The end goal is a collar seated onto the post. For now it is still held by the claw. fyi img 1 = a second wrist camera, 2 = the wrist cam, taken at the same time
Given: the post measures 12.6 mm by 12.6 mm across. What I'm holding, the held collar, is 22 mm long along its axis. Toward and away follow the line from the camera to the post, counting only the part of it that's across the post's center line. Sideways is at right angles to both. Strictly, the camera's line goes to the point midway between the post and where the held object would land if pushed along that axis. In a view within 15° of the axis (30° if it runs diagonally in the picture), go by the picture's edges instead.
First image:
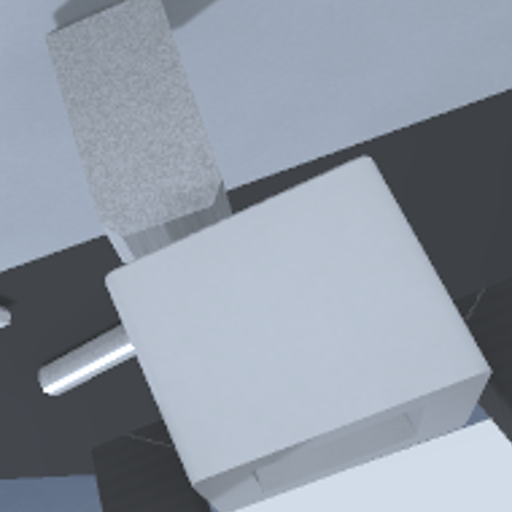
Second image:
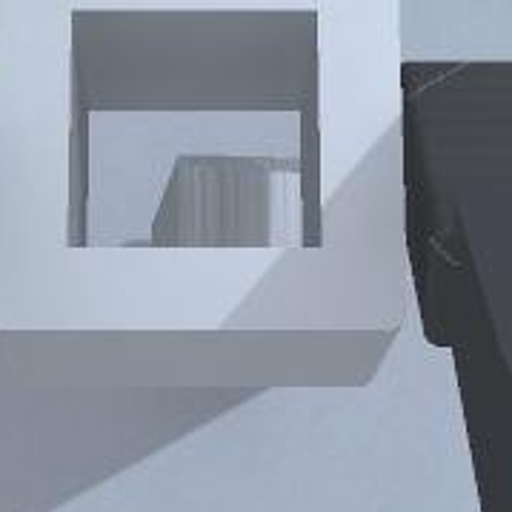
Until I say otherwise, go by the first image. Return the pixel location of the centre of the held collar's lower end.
[243, 259]
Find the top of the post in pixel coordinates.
[173, 237]
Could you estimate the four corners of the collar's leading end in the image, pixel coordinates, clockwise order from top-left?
[100, 274], [370, 150], [367, 246], [147, 341]
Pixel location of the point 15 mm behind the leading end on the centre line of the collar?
[306, 390]
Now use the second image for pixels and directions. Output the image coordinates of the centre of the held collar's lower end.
[194, 212]
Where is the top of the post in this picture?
[264, 231]
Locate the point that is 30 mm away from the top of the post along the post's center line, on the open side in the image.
[335, 114]
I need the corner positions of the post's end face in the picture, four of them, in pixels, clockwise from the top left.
[202, 170], [324, 173], [326, 293], [202, 290]
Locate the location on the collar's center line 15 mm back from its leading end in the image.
[194, 156]
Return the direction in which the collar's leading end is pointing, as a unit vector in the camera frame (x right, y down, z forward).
[0.00, 0.27, 0.96]
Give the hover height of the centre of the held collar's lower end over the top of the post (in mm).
4.8
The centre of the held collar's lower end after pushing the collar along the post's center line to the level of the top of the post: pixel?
[187, 228]
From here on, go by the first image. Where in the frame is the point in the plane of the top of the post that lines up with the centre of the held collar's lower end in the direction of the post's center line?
[228, 218]
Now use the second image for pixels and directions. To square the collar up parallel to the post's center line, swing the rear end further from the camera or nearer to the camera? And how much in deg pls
2.9 degrees further
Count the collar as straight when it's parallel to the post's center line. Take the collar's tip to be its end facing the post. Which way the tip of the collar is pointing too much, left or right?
It points too much to the right.
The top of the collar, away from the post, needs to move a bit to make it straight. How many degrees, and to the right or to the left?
5.5° to the right
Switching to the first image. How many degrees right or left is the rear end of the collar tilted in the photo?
6.3° right.
